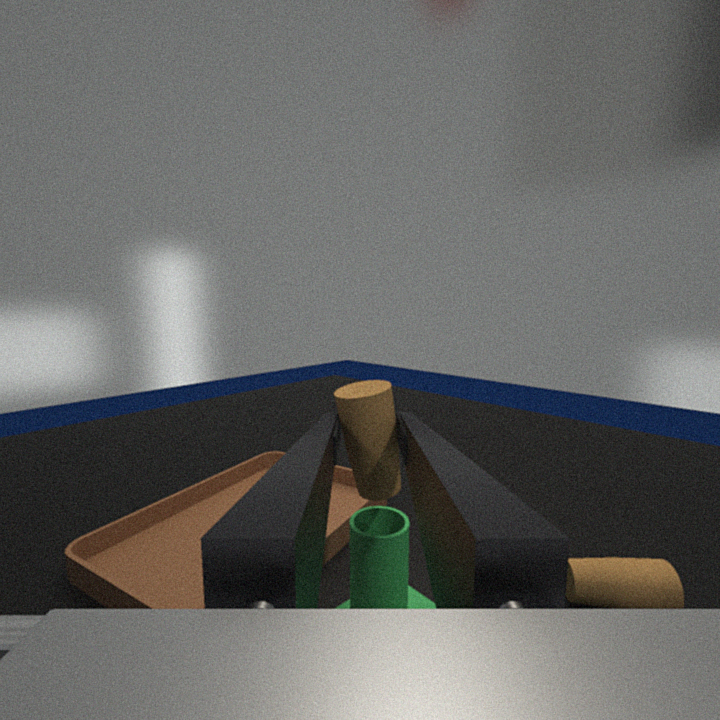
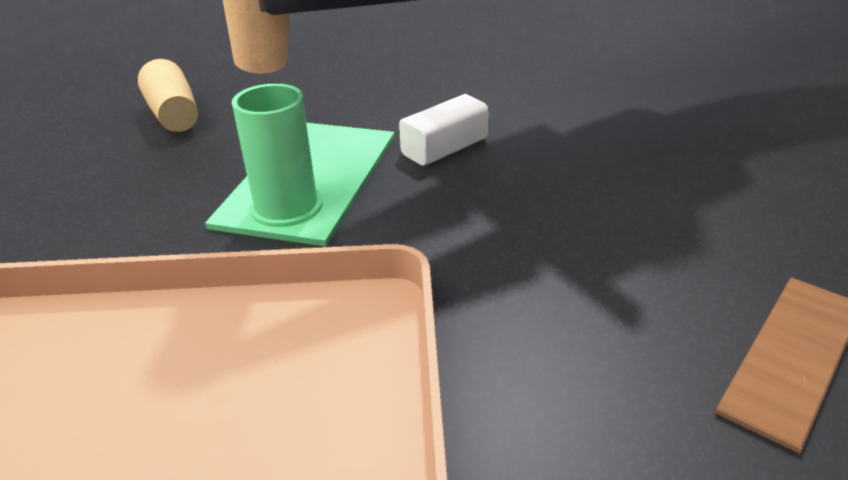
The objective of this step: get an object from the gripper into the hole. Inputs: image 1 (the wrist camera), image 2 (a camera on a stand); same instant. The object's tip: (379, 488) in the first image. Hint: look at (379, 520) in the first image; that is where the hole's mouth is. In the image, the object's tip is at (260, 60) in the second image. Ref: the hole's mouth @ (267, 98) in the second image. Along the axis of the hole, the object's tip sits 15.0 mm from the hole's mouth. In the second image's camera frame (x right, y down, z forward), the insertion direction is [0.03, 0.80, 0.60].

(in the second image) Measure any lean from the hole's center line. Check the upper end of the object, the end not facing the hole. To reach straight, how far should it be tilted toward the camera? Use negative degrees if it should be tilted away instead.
-8°
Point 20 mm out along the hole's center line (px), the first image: (379, 477)
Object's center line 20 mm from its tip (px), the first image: (372, 446)
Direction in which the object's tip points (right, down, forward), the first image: [0.16, 0.97, 0.20]
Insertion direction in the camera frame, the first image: [0.00, 0.99, 0.15]
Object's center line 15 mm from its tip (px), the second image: (258, 20)
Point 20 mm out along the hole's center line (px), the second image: (258, 46)
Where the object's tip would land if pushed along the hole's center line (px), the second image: (267, 98)
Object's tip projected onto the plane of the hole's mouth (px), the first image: (379, 520)
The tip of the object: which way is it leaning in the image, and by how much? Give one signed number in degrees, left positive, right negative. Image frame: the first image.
-9°
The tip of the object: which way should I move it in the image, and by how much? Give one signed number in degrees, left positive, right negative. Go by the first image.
9°
